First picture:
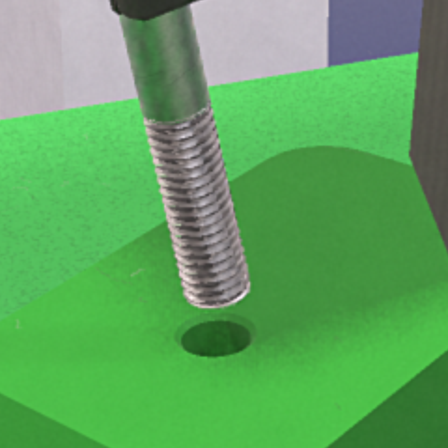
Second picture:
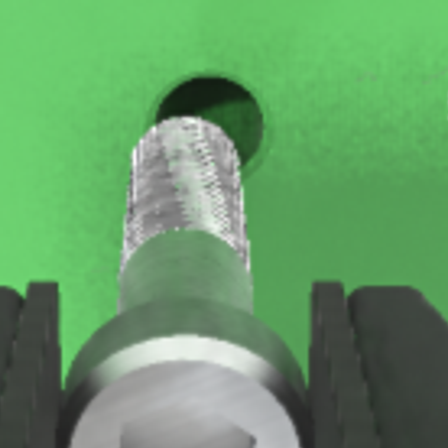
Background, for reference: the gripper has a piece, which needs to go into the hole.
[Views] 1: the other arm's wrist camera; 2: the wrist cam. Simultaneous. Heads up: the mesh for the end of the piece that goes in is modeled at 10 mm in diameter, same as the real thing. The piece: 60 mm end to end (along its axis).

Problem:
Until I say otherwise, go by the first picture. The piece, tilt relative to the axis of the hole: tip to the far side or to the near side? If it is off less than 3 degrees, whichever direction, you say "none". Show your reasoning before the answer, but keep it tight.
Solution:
Tip at (217, 291)
30 mm back along its center line: (177, 113)
If it were straight, that would be at (202, 104)
The difference has a component of 5.9 px to the near side
At about 3.02 px/mm, that's 5.9 / 3.02 = 2.0 mm
Its tail end leans asin(2.0 / 30) = 4° that way, so its tip points to the far side
So: far side
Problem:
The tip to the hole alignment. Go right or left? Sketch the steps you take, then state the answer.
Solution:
Tip at (217, 291), hole at (215, 334)
Gap along the axis ≈ 8.6 mm
Pushed straight in, it lands at (222, 342)
Its miss has a component of 5.8 px right
Scale that way ≈ 6.79 px/mm
Offset = 5.8 / 6.79 = 0.9 mm
So: left
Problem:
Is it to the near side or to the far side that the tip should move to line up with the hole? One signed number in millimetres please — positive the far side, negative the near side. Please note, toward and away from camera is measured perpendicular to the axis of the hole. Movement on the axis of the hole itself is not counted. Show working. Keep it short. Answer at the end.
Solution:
The first picture: tip at (217, 291), hole at (215, 334)
The second picture: tip at (184, 167), hole at (209, 131)
Let g be the gap along the axis, d the offset away from the first picture's camera, and s the offset to the right in the first picture
s ≈ 0.9 mm
In the first picture it looks 6.1 mm out along the axis: 0.85 g + 0.53 d = 6.1
In the second picture it looks -2.4 mm across the axis (right is positive): 0.88 d - 0.47 s = -2.4
Solving: g = 8.6 mm, d = -2.2 mm
So: +2.2
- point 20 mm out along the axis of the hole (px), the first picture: (205, 214)
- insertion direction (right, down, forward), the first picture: [0.11, 0.93, 0.35]
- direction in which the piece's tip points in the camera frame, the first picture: [0.22, 0.89, 0.40]
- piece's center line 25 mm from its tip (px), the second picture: (184, 261)
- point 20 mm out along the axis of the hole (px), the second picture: (214, 224)
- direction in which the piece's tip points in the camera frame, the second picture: [0.00, -0.39, 0.92]
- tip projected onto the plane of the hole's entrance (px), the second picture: (183, 130)
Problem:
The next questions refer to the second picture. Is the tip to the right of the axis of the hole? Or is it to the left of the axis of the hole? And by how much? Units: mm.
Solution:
2.4 mm left
